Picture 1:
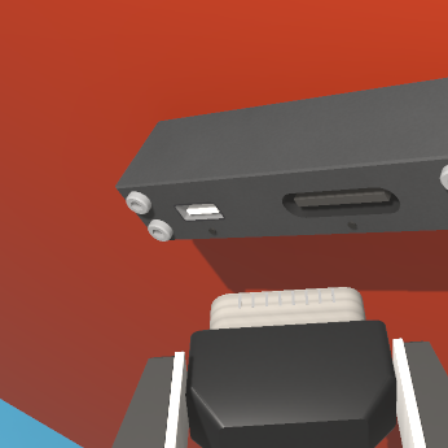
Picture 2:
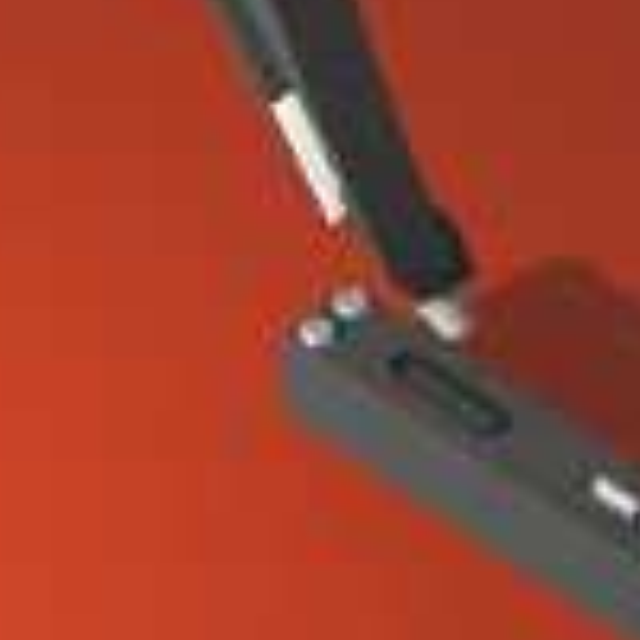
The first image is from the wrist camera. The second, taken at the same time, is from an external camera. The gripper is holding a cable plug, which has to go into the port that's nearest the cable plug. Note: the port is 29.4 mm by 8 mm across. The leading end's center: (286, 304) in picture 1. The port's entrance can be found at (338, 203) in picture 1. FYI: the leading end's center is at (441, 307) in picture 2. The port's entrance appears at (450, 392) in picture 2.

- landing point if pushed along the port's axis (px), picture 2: (442, 401)
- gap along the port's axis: 27.4 mm
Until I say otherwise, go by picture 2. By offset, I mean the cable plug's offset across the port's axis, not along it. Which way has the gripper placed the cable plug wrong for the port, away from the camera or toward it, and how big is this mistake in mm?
Toward the camera, 2.4 mm.
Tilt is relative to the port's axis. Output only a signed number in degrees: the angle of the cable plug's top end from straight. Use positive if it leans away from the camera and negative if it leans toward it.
17
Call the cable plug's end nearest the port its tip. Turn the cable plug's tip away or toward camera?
away
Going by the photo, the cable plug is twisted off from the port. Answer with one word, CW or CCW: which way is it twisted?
CW
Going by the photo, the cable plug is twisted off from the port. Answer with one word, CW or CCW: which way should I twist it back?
CCW
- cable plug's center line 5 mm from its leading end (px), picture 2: (431, 286)
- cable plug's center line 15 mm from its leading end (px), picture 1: (290, 370)
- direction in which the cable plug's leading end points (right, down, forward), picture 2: [0.37, 0.81, 0.46]
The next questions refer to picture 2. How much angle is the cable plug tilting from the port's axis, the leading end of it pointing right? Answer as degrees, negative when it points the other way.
22
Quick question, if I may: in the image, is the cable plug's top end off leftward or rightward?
It is off 22° leftward.
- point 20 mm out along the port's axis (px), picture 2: (450, 324)
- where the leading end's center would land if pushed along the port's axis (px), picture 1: (331, 194)
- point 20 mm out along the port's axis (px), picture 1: (307, 281)
